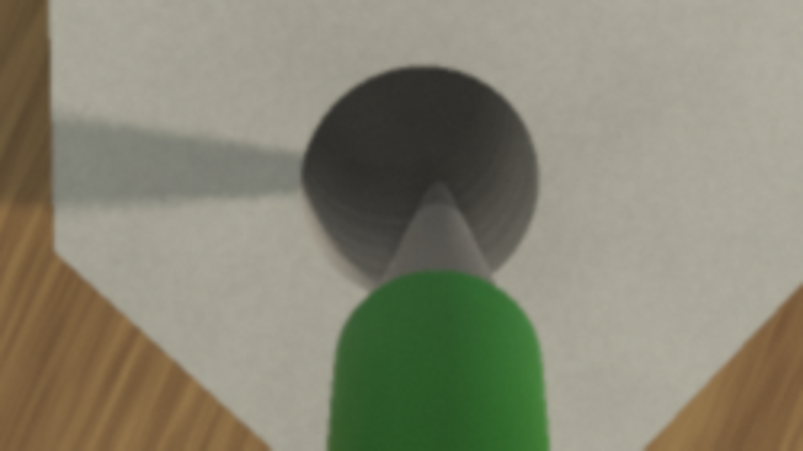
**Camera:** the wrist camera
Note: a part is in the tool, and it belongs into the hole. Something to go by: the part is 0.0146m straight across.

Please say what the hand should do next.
Swing the part's back end 7.4° to the right and 5.0° toward the viewer, pivoting on its leading end. Then push it straight in.
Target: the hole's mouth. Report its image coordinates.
(420, 183)
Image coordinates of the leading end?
(438, 190)
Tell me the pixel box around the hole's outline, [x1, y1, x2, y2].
[299, 65, 539, 301]
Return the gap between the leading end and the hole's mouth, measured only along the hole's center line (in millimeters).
1.8
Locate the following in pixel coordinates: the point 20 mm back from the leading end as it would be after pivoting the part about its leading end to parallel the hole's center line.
(465, 280)
